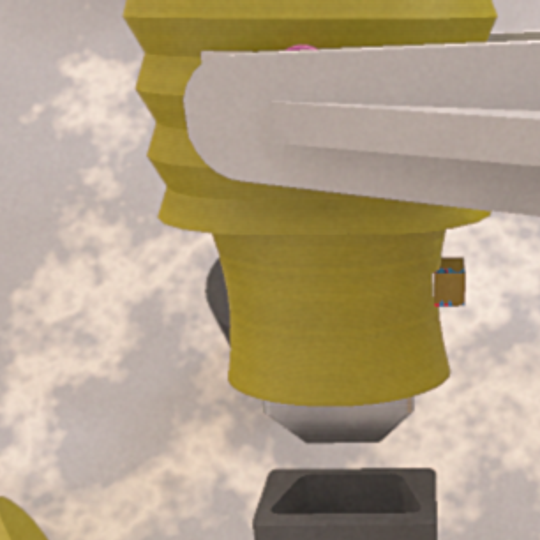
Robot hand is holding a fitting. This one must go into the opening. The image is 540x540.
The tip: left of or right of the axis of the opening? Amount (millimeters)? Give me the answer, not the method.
0.0 mm
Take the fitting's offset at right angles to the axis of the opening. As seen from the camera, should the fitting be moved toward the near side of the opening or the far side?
near
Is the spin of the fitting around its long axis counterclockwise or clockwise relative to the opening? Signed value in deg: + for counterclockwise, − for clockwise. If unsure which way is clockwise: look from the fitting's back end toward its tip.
0
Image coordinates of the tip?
[344, 434]
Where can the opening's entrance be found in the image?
[348, 492]
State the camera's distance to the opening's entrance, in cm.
10.0 cm
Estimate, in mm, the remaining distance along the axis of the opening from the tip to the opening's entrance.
5.8 mm
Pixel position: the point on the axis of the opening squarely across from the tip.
[345, 449]
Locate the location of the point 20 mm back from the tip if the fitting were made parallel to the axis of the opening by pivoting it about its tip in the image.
[333, 264]
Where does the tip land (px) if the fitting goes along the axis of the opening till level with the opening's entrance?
[347, 476]
